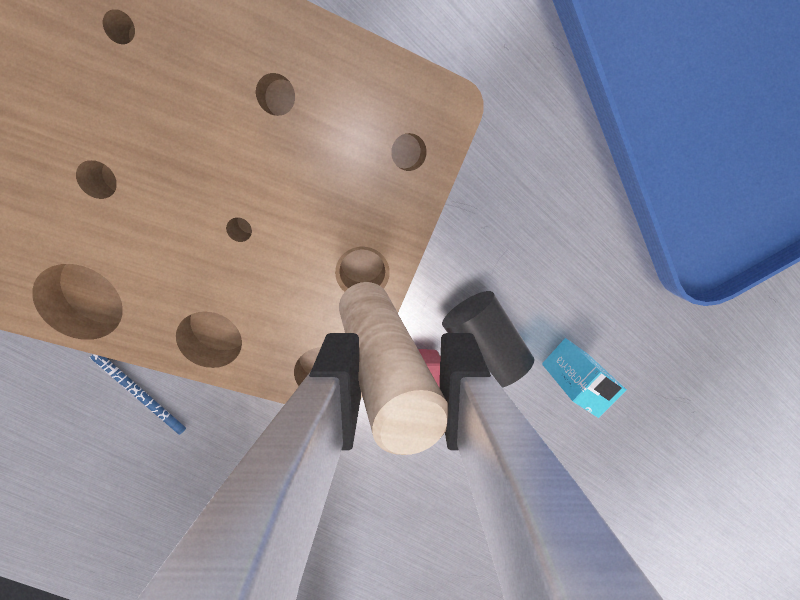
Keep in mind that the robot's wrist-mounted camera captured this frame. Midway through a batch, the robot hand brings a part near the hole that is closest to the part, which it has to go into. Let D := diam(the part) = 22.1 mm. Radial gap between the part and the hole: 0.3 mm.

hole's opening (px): [362, 273]
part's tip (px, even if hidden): [363, 304]
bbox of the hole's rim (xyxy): [339, 250, 385, 294]
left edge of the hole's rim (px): [339, 273]
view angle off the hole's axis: 18°
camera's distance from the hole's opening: 19.9 cm
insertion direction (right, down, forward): [-0.10, -0.37, 0.93]
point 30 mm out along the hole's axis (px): [363, 294]
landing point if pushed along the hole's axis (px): [363, 283]
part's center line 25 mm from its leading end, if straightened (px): [364, 328]
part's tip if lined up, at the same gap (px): [363, 291]
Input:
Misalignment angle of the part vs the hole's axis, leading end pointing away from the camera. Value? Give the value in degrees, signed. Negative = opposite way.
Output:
-4
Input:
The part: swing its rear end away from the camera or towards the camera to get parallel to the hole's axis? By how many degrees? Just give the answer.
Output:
towards, 4°
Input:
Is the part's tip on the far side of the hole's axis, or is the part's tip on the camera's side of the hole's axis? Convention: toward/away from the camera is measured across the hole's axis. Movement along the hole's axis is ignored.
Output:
far side
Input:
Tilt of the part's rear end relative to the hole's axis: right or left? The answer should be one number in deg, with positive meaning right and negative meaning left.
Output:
9
